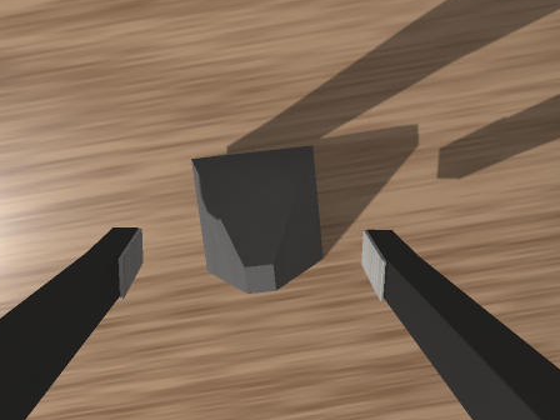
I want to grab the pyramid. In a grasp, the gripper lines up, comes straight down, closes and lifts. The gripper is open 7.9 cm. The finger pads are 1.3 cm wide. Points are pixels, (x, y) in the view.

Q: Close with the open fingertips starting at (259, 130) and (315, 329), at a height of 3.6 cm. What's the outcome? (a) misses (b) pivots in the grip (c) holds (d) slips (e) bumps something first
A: c
